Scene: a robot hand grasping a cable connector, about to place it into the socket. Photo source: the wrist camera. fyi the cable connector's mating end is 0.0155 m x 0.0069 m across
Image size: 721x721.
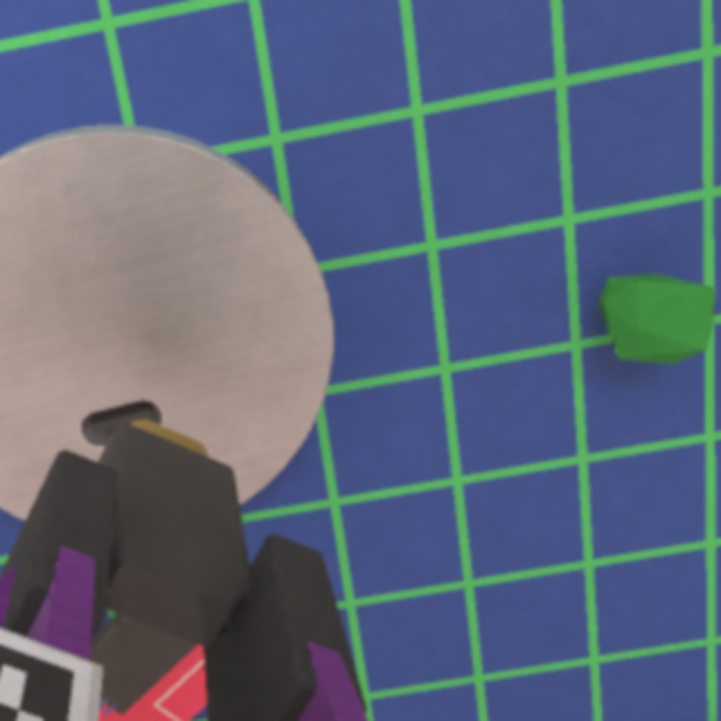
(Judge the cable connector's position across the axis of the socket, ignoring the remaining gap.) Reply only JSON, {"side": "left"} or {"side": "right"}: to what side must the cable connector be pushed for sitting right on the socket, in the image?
{"side": "left"}
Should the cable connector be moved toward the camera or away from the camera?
away from the camera
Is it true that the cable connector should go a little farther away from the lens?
Yes
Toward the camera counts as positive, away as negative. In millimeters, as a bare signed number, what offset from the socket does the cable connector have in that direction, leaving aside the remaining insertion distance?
4.8
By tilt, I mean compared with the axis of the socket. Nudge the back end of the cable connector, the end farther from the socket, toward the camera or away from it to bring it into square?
Away from it
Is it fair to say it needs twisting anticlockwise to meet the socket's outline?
Yes
